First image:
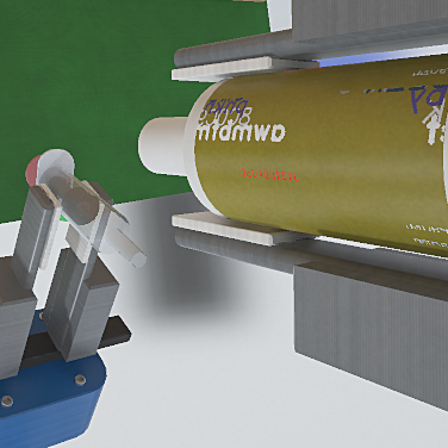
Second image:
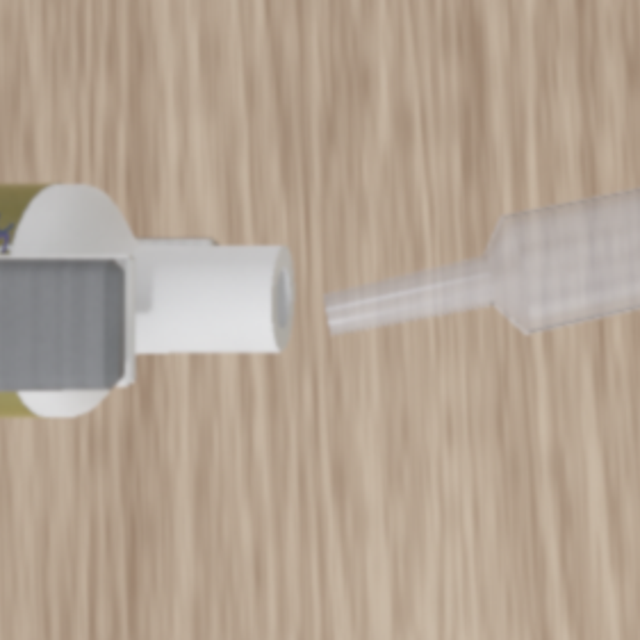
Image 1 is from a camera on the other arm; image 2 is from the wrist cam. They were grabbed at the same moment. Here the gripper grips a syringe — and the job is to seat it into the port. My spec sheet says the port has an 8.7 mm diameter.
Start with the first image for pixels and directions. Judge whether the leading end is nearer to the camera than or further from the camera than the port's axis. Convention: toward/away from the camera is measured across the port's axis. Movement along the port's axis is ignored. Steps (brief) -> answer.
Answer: The first image: leading end at [139, 259], port at [160, 145]
The second image: leading end at [327, 314], port at [283, 298]
Let g be the gap along the axis, d the offset away from the first image's camera, and s the offset downward in the first image
s ≈ 31.9 mm
In the first image it looks 5.1 mm out along the axis: 0.63 g - 0.76 d + 0.13 s = 5.1
In the second image it looks 4.7 mm out along the axis: 0.98 g - 0.07 d - 0.2 s = 4.7
Solving: g = 11.9 mm, d = 8.6 mm
Answer: further
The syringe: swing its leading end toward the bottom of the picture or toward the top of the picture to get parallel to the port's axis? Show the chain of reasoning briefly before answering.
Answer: Leading end at [139, 259]
50 mm back along its center line: [80, 205]
If it were straight, that would be at [55, 233]
The difference has a component of 31.5 px toward the top of the picture
At about 2.79 px/mm, that's 31.5 / 2.79 = 11.3 mm
Its tail end leans asin(11.3 / 50) = 13° that way, so its leading end points toward the bottom of the picture
Answer: up
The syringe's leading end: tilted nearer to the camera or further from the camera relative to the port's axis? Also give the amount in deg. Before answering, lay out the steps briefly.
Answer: Leading end at [139, 259]
50 mm back along its center line: [80, 205]
If it were straight, that would be at [55, 233]
The difference has a component of 17.0 px further from the camera
At about 2.37 px/mm, that's 17.0 / 2.37 = 7.2 mm
Its tail end leans asin(7.2 / 50) = 8° that way, so its leading end points nearer to the camera
Answer: 8° nearer
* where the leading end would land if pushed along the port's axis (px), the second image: [216, 315]
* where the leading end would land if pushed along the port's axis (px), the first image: [166, 268]
